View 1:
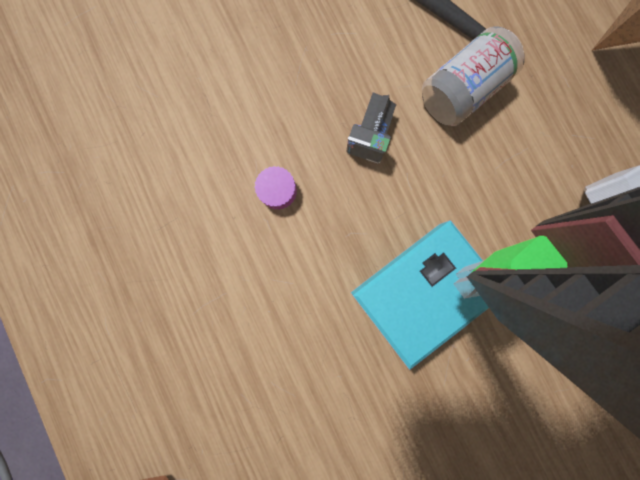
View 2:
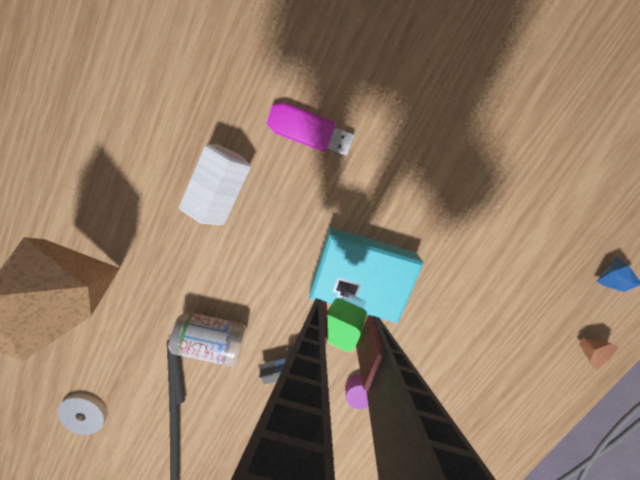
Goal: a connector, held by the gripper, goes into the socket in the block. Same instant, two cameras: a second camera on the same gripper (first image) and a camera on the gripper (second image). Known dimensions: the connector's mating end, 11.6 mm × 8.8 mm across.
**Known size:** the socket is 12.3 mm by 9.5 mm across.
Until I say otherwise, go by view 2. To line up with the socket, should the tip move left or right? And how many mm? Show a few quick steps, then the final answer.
Tip at (354, 301), socket at (347, 288)
Gap along the axis ≈ 26.9 mm
Pushed straight in, it lands at (350, 279)
Its miss has a component of 4.4 px right
Scale that way ≈ 1.69 px/mm
Offset = 4.4 / 1.69 = 2.6 mm
Answer: 2.6 mm left

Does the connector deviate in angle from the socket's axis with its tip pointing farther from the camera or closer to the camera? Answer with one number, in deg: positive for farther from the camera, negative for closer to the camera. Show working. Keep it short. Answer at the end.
Tip at (354, 301)
30 mm back along its center line: (340, 328)
If it were straight, that would be at (359, 333)
The difference has a component of 6.3 px closer to the camera
At about 2.0 px/mm, that's 6.3 / 2.0 = 3.2 mm
Its tail end leans asin(3.2 / 30) = 6° that way, so its tip points farther from the camera
Answer: 6

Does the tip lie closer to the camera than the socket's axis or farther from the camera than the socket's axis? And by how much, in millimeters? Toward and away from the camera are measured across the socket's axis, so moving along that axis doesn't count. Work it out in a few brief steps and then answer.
View 2: tip at (354, 301), socket at (347, 288)
View 1: tip at (468, 282), socket at (437, 269)
Let g be the gap along the axis, d the offset away from view 2's camera, and s the offset to the right in view 2
s ≈ 2.6 mm
In view 2 it looks 7.2 mm out along the axis: 0.43 g + 0.9 d - 0.01 s = 7.2
In view 1 it looks 11.2 mm out along the axis: 0.29 g - 0.88 d - 0.37 s = 11.2
Solving: g = 27.1 mm, d = -4.9 mm
Answer: 4.9 mm closer

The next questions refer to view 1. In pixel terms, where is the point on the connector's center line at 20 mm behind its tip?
(504, 273)

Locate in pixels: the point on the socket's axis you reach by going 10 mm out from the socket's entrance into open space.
(445, 270)

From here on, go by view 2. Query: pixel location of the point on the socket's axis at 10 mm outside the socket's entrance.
(348, 295)

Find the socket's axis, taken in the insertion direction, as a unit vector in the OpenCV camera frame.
[0.01, -0.30, 0.95]

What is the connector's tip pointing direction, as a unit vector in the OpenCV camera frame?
[0.28, -0.23, 0.93]

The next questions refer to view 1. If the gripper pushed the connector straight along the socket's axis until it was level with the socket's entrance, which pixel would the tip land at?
(445, 279)

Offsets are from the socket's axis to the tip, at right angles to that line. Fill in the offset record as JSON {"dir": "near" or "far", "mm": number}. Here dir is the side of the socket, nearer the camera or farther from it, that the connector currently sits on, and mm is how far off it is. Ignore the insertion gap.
{"dir": "far", "mm": 3.6}

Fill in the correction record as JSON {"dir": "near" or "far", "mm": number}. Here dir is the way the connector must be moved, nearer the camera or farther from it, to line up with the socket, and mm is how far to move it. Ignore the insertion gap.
{"dir": "near", "mm": 3.6}
